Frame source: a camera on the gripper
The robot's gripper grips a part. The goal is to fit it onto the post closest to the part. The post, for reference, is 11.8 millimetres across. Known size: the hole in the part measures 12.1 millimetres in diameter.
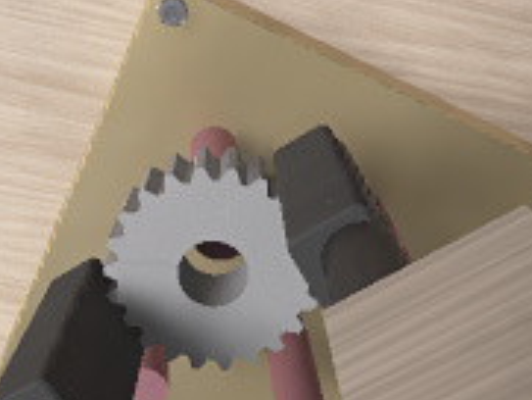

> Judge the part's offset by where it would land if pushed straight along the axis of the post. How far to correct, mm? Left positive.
-1.3 mm
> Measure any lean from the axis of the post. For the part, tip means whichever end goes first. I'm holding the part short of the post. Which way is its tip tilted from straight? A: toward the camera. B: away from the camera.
B
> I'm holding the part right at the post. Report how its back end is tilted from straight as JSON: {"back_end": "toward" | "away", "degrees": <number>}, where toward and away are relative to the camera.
{"back_end": "toward", "degrees": 6.8}
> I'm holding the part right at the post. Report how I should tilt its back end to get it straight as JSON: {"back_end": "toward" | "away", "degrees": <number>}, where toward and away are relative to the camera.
{"back_end": "away", "degrees": 6.8}
